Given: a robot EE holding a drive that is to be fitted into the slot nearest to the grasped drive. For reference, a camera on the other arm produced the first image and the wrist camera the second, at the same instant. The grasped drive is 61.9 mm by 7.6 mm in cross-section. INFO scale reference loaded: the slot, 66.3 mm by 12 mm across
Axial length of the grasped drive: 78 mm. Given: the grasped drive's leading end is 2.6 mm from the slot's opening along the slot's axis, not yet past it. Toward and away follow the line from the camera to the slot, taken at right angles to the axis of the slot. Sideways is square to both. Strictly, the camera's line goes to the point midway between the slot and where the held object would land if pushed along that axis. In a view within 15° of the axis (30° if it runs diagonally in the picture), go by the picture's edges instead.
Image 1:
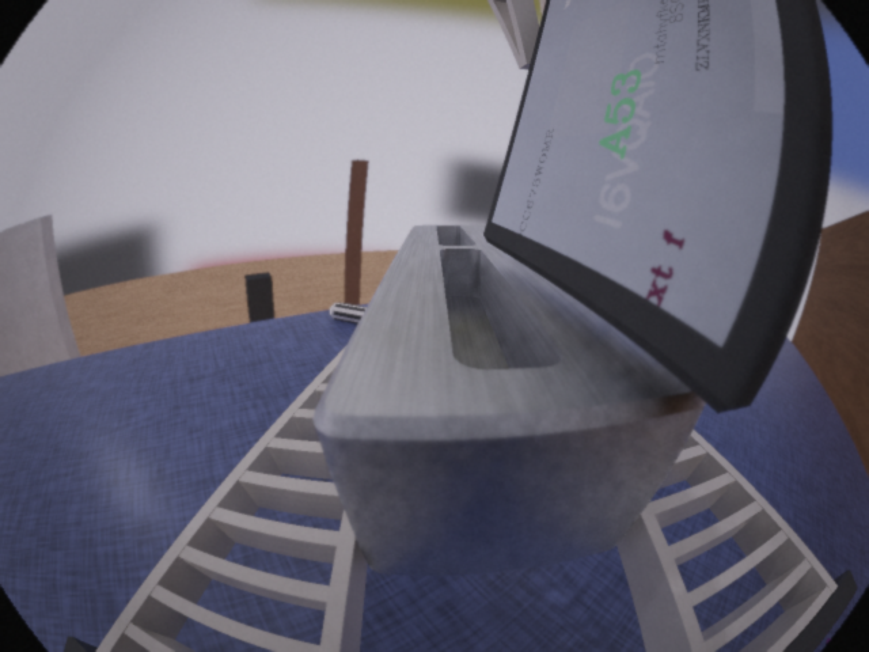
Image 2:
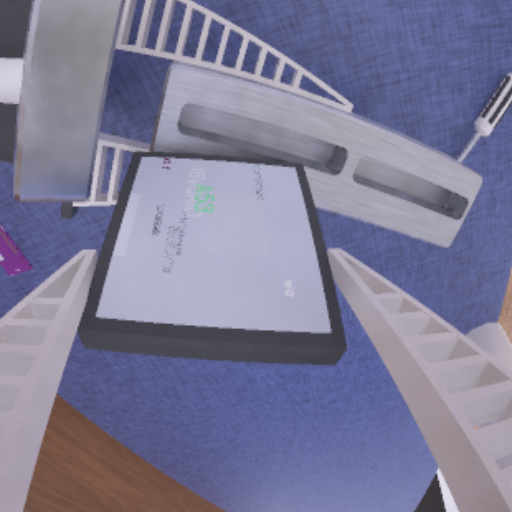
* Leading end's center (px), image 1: (568, 289)
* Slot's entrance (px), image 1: (474, 277)
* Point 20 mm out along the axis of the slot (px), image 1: (475, 173)
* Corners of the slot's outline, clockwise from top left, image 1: (439, 248), (479, 248), (572, 366), (454, 370)
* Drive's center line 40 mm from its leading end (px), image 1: (631, 58)
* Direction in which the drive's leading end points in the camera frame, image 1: [-0.24, 0.88, 0.40]
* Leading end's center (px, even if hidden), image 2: (218, 162)
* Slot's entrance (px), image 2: (267, 139)
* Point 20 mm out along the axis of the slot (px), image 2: (279, 155)
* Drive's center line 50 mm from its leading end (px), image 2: (216, 263)
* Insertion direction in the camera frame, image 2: [0.02, -0.55, 0.84]
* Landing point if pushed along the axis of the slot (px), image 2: (218, 160)
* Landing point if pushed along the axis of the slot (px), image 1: (566, 305)
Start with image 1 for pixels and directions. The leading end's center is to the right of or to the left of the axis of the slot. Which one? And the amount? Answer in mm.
Right, 16 mm
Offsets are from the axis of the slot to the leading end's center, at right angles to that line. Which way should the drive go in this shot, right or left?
It should go left.
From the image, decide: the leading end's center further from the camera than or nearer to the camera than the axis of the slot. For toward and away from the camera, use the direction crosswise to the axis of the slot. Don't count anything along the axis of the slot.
Nearer
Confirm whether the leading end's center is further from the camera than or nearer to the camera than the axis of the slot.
Nearer
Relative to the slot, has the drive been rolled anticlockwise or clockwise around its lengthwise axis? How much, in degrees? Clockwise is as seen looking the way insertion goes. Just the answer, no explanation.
Anticlockwise, 12 deg
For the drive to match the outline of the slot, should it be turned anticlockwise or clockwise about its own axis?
Clockwise
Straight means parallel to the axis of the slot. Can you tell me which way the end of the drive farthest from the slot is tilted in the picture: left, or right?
Right
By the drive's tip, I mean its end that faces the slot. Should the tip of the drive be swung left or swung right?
It should be swung right.
